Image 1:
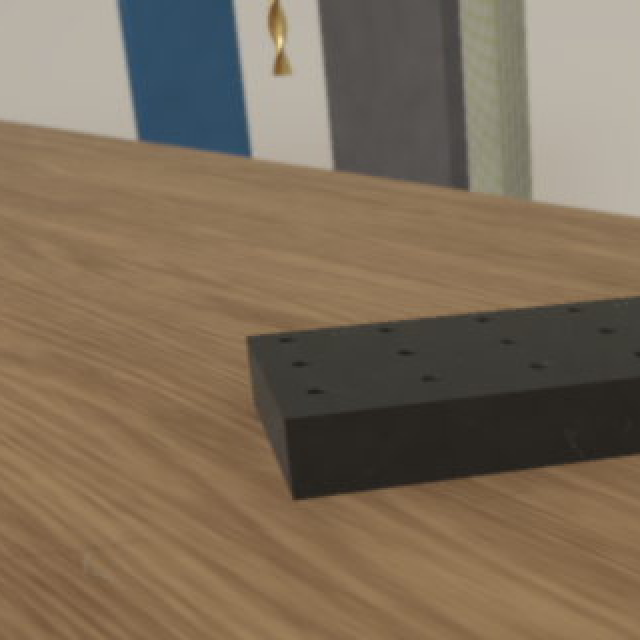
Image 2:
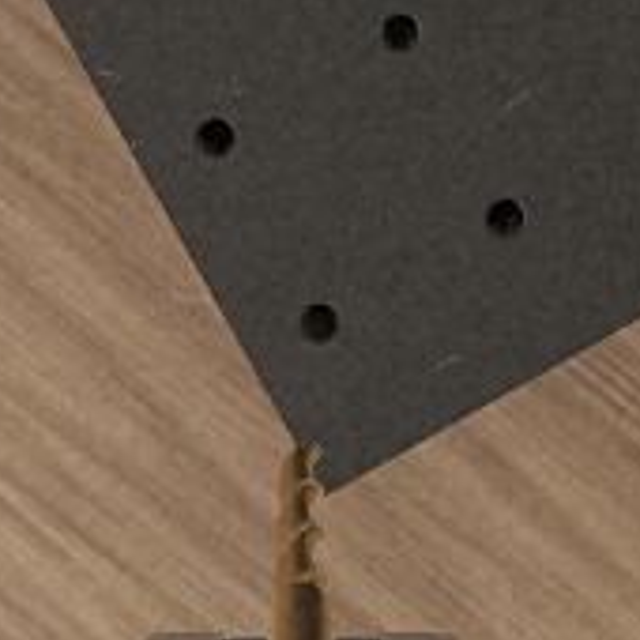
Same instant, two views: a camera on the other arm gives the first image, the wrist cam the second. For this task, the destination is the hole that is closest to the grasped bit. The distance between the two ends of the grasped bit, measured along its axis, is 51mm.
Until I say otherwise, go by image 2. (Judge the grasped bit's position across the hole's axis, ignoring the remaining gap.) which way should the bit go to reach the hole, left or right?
right
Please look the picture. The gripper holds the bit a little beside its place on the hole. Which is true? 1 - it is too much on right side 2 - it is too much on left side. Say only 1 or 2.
2
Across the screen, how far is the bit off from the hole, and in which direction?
2.1 mm to the left
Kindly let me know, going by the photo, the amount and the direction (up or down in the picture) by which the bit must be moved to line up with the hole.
Down, 4.4 mm
